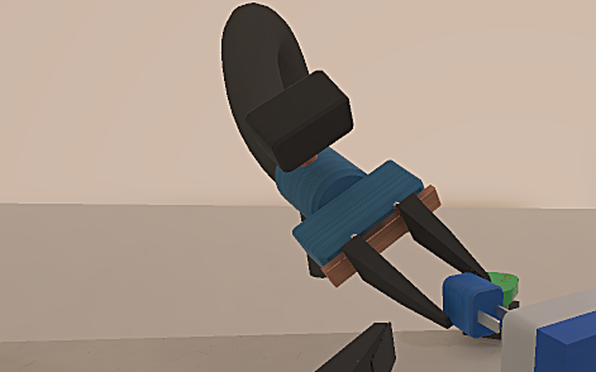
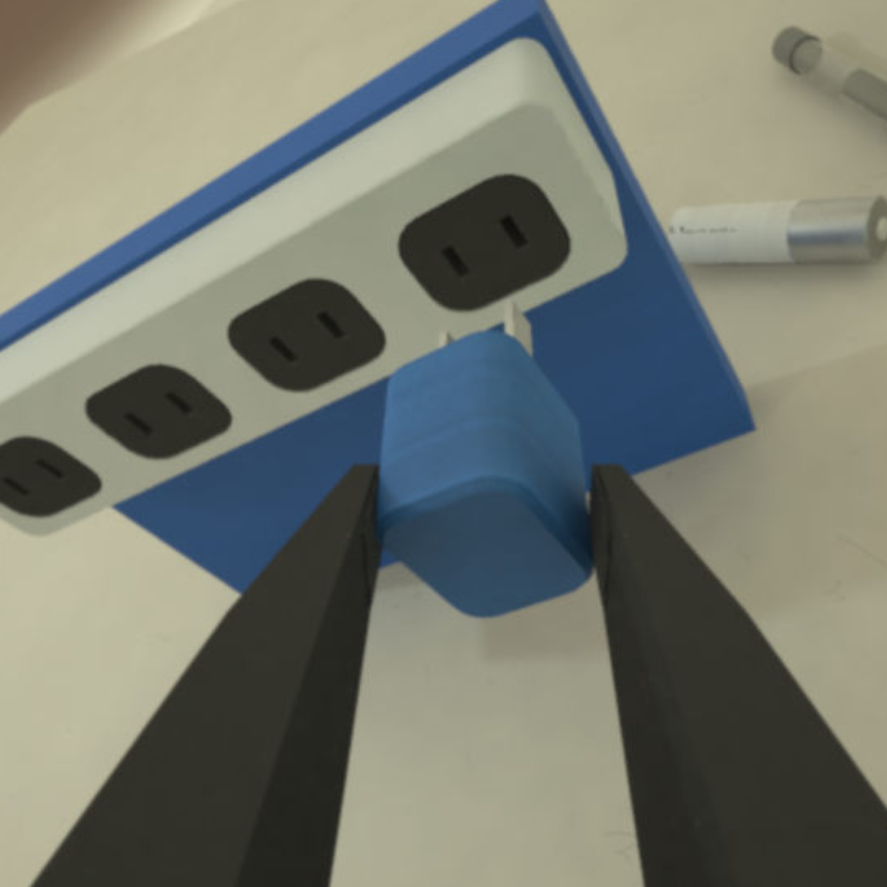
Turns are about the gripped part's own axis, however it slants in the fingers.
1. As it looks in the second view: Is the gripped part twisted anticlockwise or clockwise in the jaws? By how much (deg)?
30.7° anticlockwise
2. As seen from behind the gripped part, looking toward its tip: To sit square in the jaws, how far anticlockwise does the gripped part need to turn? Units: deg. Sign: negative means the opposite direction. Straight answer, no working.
-30.7
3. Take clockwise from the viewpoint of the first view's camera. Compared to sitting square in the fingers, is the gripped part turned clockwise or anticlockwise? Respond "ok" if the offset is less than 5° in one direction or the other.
clockwise
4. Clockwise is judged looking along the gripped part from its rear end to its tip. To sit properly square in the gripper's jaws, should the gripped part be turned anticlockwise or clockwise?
clockwise
